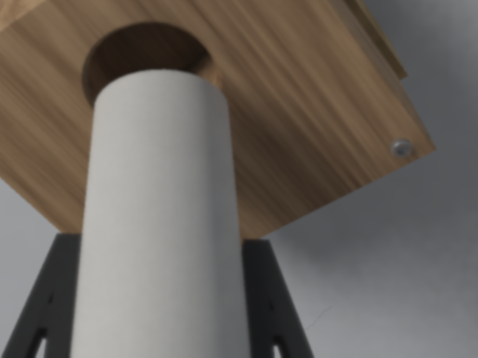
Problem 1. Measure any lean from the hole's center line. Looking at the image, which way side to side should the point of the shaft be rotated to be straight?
Right
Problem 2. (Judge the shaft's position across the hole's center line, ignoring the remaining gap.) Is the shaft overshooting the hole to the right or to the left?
right
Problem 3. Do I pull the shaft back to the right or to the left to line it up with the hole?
left
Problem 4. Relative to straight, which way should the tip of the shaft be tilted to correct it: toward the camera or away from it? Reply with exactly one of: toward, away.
away
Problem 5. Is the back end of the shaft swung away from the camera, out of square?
Yes
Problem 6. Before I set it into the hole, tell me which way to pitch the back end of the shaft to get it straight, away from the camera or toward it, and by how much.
Toward the camera by 17°
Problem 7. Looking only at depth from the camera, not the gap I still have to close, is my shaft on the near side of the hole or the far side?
It's on the far side.
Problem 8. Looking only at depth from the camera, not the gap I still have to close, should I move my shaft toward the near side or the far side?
Toward the near side.
